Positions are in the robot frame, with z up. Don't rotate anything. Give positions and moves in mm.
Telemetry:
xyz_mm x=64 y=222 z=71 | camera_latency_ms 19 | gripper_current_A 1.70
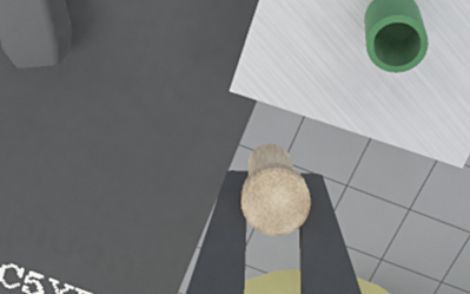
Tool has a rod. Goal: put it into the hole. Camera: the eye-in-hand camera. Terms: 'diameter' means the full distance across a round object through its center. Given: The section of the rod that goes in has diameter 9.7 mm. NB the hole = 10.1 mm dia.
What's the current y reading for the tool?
222 mm
